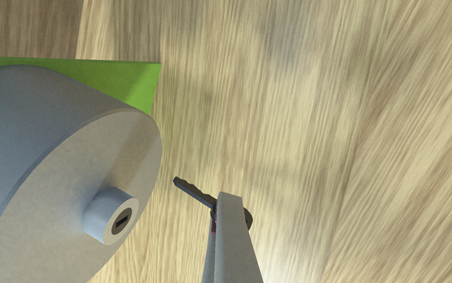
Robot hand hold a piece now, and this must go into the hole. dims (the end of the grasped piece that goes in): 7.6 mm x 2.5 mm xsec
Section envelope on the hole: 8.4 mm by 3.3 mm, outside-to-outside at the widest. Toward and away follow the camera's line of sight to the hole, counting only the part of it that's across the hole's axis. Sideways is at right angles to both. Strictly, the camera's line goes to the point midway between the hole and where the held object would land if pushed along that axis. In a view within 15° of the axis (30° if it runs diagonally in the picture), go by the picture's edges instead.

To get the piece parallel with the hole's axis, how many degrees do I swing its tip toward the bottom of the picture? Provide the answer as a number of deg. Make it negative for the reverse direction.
4
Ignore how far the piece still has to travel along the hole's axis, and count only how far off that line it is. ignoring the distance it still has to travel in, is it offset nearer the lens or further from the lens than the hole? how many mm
further from the lens, 26 mm
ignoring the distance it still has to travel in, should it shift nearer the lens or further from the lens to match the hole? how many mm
nearer the lens, 26 mm
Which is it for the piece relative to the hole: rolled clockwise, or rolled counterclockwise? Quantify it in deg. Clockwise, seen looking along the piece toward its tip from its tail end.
Can't tell exactly from this view: probably between 10 deg clockwise and 23 deg counterclockwise. A closer look or another angle would help.
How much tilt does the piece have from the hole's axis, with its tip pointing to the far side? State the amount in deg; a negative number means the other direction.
-10
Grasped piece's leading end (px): [174, 178]
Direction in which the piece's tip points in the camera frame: [-0.85, -0.52, 0.11]
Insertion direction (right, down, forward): [-0.88, -0.40, 0.24]
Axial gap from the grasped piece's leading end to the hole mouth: 2 mm
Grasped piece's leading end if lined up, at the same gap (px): [125, 223]
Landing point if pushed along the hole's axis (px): [171, 176]
